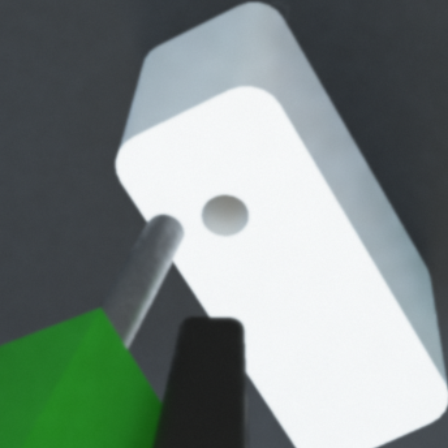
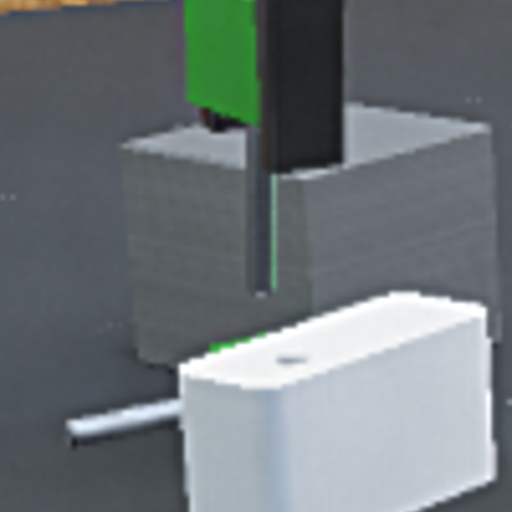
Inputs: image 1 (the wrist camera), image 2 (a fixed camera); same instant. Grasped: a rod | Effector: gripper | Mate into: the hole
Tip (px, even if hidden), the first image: (166, 228)
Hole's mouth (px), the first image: (225, 215)
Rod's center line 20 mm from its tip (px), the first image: (111, 332)
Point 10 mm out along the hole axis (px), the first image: (220, 258)
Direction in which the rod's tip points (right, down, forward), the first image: [0.13, -0.37, 0.92]
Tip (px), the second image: (260, 291)
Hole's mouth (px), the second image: (290, 359)
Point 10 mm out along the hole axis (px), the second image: (286, 298)
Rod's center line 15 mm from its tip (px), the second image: (261, 200)
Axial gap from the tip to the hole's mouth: 13.3 mm
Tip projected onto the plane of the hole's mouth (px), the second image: (266, 374)
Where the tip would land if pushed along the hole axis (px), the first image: (176, 173)
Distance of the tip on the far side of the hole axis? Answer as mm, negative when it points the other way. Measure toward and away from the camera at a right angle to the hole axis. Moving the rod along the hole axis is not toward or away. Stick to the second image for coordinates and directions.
-7.2
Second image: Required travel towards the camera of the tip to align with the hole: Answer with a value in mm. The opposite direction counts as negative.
-7.2
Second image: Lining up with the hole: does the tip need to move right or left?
Right
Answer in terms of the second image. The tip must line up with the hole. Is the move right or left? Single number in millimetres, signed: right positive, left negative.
3.9
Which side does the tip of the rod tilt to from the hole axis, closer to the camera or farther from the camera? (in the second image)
Farther
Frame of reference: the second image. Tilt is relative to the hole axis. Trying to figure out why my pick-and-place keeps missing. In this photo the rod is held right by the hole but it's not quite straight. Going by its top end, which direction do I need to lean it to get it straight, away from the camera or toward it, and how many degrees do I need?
Away from the camera, 10°
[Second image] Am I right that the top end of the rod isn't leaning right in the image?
No
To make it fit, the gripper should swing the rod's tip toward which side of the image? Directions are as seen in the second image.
Right
